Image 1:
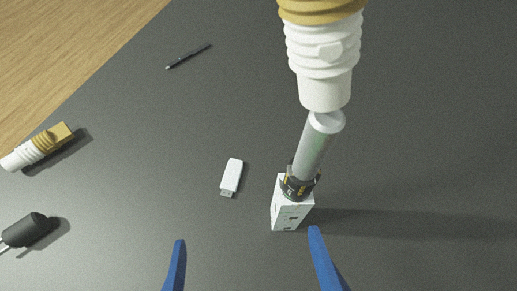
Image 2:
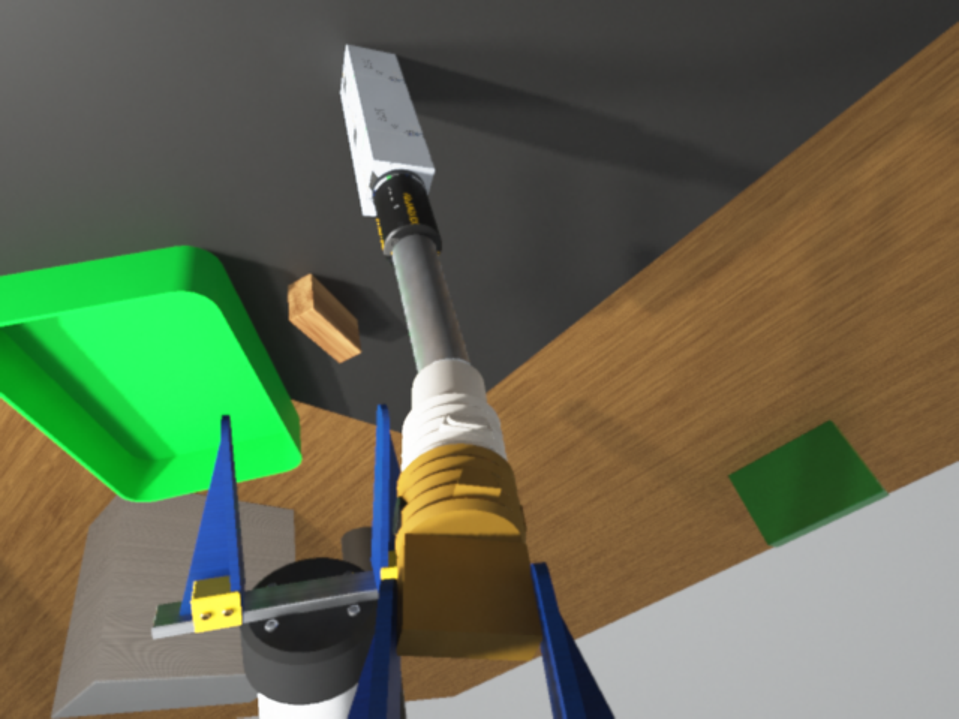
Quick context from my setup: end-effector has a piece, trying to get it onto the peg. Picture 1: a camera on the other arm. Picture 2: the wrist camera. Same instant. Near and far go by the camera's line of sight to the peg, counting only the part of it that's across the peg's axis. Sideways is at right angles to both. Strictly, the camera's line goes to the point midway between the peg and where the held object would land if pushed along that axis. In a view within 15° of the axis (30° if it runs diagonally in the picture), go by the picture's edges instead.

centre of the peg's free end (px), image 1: (328, 115)
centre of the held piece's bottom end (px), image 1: (324, 95)
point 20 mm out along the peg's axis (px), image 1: (340, 87)
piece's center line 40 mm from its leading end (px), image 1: (321, 4)
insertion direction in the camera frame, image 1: [0.00, 0.49, 0.87]
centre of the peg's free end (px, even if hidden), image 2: (447, 380)
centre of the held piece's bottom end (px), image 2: (448, 388)
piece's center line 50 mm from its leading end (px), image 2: (459, 517)
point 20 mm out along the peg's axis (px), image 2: (461, 432)
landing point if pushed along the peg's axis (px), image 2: (443, 369)
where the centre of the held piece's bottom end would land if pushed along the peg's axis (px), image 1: (320, 106)

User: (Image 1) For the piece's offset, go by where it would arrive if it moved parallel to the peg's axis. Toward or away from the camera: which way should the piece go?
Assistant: Toward the camera

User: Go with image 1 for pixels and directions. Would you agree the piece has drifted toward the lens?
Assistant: No

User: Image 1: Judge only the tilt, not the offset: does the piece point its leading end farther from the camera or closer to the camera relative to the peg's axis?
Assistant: closer

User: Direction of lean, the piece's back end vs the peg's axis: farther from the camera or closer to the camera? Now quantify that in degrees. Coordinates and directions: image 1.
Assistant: farther, 7°

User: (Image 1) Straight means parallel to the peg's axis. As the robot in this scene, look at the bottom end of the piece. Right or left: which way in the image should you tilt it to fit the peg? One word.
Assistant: left

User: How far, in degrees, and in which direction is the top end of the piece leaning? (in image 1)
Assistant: 17° to the left

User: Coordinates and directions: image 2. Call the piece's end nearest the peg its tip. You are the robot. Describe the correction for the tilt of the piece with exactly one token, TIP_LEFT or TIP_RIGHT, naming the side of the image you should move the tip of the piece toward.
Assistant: TIP_LEFT
